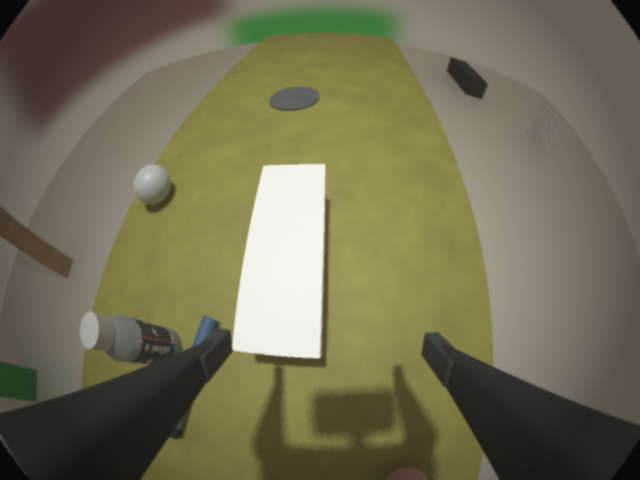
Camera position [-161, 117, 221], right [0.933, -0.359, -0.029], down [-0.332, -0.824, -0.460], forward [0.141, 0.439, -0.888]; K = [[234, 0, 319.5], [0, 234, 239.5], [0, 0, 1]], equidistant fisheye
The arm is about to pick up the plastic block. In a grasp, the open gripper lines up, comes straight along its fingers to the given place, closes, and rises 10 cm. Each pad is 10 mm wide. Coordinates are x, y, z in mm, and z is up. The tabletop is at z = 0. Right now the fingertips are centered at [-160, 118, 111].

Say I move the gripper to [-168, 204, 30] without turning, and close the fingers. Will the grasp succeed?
Yes.
